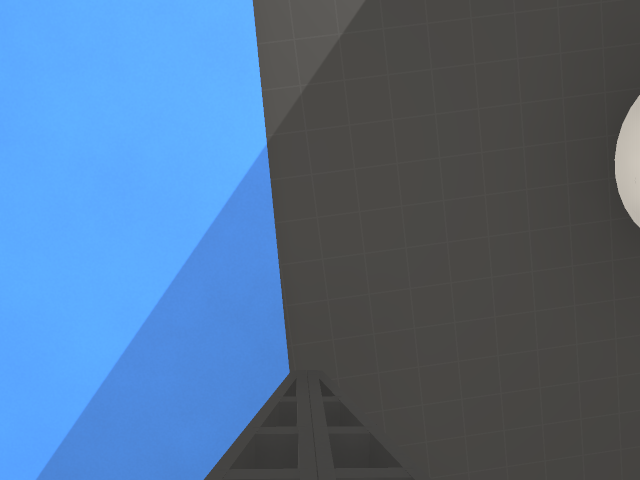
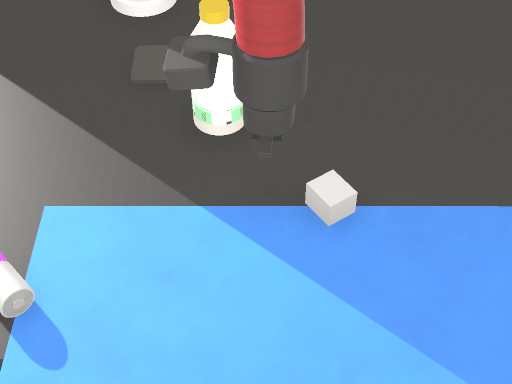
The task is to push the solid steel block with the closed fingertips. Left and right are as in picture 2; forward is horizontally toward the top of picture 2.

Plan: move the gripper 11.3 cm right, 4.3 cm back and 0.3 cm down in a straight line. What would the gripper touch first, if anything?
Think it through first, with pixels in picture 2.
Path of the gripper's tip: (269, 192) to (386, 226)
Height above the table: 1.5 cm to 1.1 cm
After 3.6 cm, a finger hits the solid steel block at (310, 186).
Answer: The solid steel block
